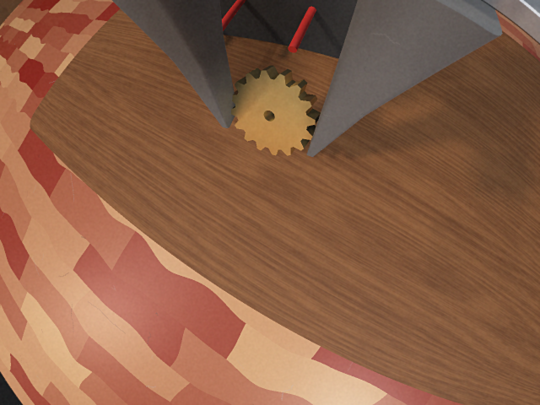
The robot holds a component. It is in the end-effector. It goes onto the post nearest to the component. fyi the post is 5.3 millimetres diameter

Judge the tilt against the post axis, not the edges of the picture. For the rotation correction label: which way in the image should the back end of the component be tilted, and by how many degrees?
Right, 14°

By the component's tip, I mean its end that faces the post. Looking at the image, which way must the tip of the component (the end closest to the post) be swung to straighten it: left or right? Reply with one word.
left

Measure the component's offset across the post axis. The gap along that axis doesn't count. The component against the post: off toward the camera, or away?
away

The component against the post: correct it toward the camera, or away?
toward the camera

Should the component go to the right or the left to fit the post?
It should go to the left.

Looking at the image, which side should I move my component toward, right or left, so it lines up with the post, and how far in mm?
Left, 5.5 mm

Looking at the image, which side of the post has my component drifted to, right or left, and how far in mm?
Right, 5.5 mm

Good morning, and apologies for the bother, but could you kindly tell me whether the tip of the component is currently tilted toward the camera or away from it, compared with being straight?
Away

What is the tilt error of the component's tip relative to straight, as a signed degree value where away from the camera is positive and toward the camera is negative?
+27°

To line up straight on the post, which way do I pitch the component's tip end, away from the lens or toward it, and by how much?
Toward the lens, 27°
